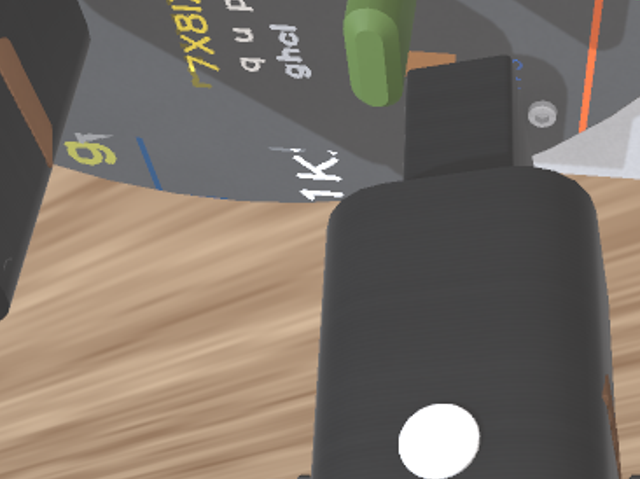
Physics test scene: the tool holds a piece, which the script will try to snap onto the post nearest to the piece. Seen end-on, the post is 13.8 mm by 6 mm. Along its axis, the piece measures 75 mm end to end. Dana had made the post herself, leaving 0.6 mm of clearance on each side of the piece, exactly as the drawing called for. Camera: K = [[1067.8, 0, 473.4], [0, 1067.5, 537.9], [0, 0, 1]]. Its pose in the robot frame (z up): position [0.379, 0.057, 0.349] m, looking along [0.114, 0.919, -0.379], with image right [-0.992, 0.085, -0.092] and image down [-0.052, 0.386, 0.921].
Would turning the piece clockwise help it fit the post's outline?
Yes.

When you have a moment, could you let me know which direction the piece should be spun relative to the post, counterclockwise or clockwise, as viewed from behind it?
Clockwise

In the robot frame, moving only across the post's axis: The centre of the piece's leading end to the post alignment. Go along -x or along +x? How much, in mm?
12 mm +x

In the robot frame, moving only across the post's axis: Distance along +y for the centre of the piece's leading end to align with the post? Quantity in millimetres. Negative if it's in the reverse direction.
-3

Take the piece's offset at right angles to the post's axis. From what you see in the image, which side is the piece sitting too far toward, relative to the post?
The right

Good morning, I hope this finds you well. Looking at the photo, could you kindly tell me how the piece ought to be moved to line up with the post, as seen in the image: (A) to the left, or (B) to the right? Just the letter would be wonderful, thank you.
A

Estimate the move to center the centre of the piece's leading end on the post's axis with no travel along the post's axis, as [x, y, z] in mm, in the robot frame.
[11.8, -2.5, 0.0]

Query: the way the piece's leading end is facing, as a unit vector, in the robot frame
[0.09, -0.01, -1.00]

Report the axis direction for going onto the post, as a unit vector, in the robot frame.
[0.00, 0.00, -1.00]

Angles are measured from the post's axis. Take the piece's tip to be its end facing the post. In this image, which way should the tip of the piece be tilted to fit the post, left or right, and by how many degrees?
Right, 5 degrees

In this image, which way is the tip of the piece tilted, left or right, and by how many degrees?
Left, 5 degrees

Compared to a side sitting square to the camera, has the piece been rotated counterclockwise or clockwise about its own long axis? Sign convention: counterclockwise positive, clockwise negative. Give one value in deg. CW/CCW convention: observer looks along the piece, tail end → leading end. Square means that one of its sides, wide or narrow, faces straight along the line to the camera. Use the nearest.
11

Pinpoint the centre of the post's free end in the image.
[372, 70]

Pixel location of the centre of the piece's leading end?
[475, 126]

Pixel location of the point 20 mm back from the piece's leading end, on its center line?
[475, 277]

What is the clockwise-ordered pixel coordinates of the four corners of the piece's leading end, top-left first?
[404, 68], [510, 51], [536, 177], [444, 189]

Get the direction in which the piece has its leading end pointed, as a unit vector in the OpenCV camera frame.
[0.00, -0.93, 0.38]

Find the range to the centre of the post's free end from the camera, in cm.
13.0 cm

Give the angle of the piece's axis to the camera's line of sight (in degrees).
47

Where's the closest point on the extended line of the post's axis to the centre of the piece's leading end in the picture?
[365, 108]

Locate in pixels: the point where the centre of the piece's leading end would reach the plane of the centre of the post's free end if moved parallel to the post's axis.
[479, 88]

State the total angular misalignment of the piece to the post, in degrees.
5
